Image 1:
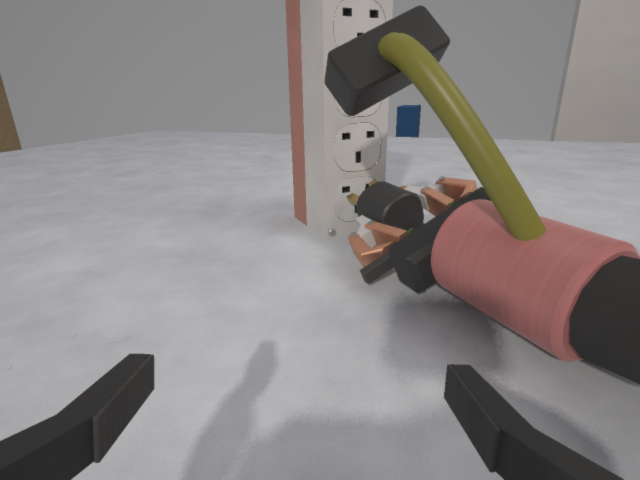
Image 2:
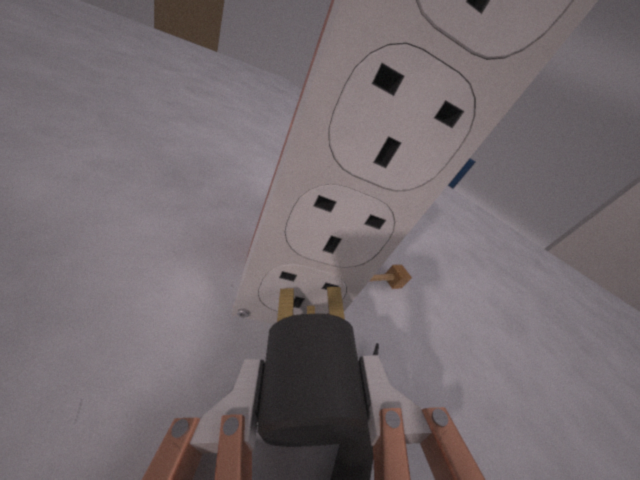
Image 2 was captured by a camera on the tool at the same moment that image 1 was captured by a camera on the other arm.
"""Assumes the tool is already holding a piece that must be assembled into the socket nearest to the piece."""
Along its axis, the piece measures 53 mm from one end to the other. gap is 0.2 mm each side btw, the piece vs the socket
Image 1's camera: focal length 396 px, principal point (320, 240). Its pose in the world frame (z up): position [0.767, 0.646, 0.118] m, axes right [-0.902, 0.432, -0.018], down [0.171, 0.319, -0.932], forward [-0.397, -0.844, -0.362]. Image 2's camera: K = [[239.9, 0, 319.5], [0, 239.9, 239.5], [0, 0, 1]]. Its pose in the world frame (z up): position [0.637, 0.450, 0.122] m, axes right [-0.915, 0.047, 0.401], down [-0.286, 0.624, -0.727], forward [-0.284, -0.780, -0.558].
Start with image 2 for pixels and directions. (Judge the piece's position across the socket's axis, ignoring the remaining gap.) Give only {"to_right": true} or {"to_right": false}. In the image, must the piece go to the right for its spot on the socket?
{"to_right": false}
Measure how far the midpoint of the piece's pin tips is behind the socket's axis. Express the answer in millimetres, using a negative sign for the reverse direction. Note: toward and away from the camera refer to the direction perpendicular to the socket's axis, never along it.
2
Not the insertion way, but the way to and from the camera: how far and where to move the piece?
2 mm closer to the camera
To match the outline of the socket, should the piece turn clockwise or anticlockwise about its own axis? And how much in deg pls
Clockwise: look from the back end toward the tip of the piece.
clockwise, 23°
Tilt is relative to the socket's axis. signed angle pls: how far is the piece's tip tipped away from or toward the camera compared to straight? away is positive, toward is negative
-3°
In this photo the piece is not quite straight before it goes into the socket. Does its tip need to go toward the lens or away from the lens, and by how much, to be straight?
Away from the lens, 3°
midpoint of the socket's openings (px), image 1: (357, 199)
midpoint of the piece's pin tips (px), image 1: (364, 199)
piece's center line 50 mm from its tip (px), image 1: (401, 218)
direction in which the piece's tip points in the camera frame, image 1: [-0.45, -0.37, 0.81]
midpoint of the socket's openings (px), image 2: (302, 293)
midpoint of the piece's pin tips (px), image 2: (310, 300)
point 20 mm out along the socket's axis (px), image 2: (302, 330)
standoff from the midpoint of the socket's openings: 3 mm
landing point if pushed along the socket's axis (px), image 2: (310, 295)
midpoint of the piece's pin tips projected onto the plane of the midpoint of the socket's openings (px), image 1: (362, 198)
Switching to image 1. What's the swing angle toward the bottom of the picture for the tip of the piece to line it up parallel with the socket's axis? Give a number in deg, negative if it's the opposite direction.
2
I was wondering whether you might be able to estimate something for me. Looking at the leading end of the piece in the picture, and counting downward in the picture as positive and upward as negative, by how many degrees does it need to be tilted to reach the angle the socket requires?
+2°
